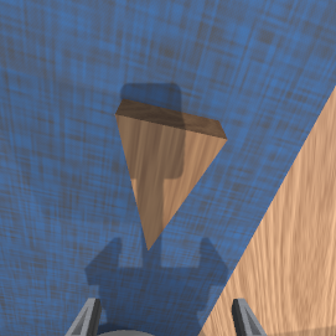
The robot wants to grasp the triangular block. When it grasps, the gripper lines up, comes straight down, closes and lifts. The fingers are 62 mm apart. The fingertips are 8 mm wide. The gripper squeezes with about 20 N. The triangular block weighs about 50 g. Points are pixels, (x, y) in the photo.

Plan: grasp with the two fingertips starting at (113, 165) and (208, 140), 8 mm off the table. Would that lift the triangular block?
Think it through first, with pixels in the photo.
Way in: a finger hits the triangular block at (215, 149).
Answer: No
